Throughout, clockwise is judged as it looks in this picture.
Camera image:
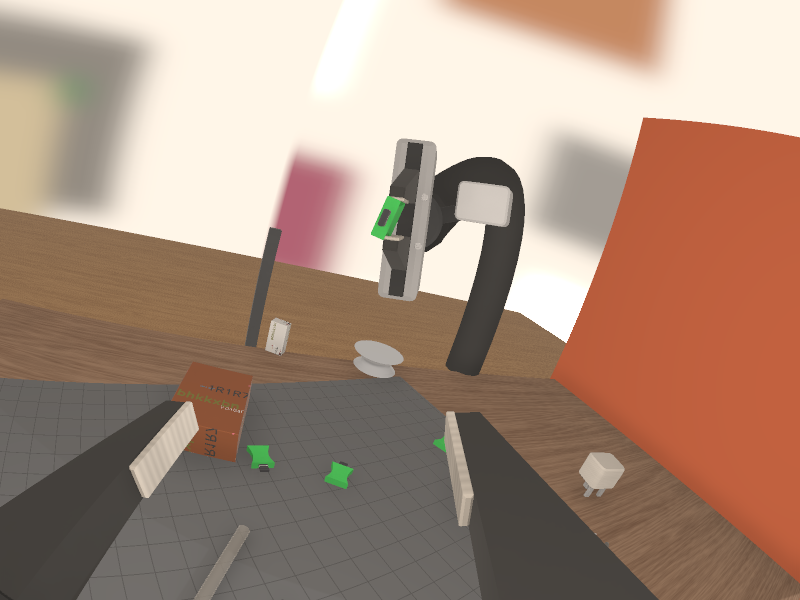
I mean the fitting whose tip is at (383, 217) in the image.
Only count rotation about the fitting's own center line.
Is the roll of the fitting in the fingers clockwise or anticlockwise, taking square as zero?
Clockwise
